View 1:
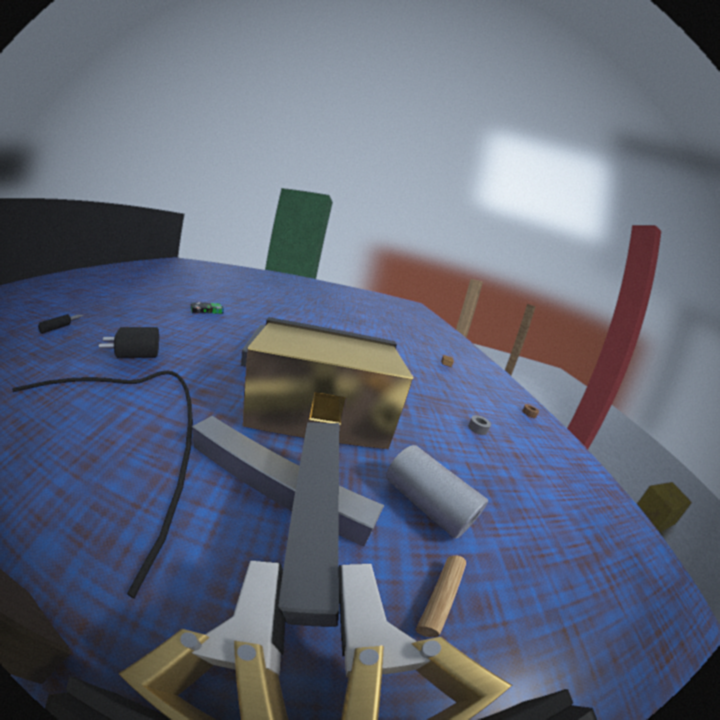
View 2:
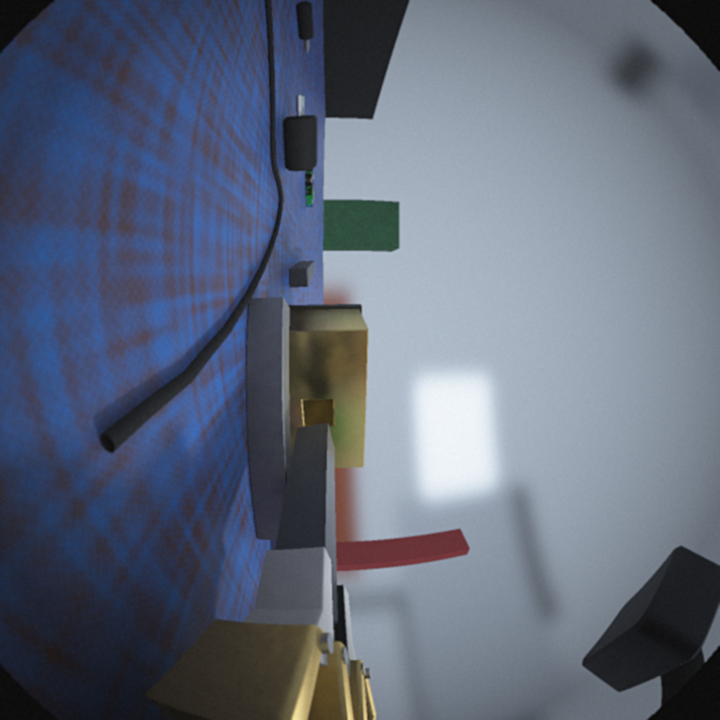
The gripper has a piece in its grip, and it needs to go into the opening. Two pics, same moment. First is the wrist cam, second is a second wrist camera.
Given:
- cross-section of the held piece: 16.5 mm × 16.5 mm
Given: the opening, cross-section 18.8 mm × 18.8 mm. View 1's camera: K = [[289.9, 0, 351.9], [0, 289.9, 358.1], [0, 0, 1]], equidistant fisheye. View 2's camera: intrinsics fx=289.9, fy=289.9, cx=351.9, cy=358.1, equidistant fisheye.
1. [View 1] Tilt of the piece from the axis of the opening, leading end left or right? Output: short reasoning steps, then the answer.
Leading end at x=323, y=434
50 mm back along its center line: x=317, y=506
If it were straight, that would be at x=321, y=506
The difference has a component of 4.3 px left
At about 2.53 px/mm, that's 4.3 / 2.53 = 1.7 mm
Its tail end leans asin(1.7 / 50) = 2° that way, so its leading end points right
=> Right
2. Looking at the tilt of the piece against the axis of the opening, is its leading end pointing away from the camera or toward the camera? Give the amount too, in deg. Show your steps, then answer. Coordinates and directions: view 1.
If it were straight, the piece would be seen about 36° from end-on
It's seen about 36° from end-on
Its tail end leans 36 - 36 = 0°
=> 0 deg
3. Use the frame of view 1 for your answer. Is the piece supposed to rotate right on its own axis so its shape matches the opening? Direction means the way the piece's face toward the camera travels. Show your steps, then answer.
Across its leading end, its midline runs from x=309, y=434 to x=337, y=435
Matched to the opening, that would run from x=309, y=432 to x=337, y=436
So it's rolled about 10° left
=> Yes
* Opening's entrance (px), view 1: x=327, y=408
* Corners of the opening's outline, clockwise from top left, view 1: x=315, y=392, x=345, y=398, x=339, y=423, x=310, y=418
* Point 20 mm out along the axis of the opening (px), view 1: x=327, y=426
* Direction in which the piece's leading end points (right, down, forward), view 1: [-0.03, -0.36, 0.93]
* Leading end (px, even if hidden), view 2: x=316, y=437
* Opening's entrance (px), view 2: x=318, y=413
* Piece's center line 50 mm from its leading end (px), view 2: x=310, y=506
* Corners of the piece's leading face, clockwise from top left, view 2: x=299, y=427, x=326, y=423, x=332, y=445, x=306, y=449
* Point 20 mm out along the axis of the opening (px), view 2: x=317, y=431
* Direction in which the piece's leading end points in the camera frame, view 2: [-0.06, -0.32, 0.94]
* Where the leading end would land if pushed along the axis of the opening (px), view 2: x=318, y=410
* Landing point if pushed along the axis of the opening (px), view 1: x=324, y=408
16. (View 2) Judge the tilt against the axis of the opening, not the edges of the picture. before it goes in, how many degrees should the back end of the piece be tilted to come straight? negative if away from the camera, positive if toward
-2°
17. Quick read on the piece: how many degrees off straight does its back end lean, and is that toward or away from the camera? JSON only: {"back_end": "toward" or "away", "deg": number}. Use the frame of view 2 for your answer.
{"back_end": "toward", "deg": 2}
